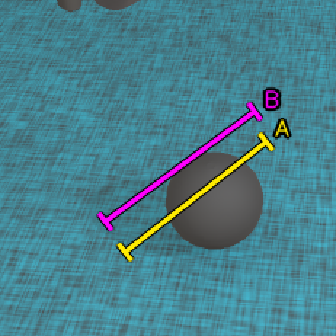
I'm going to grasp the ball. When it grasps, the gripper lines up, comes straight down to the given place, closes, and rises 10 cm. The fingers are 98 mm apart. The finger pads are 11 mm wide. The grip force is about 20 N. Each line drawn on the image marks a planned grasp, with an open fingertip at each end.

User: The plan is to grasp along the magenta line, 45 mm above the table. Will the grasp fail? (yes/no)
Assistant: yes
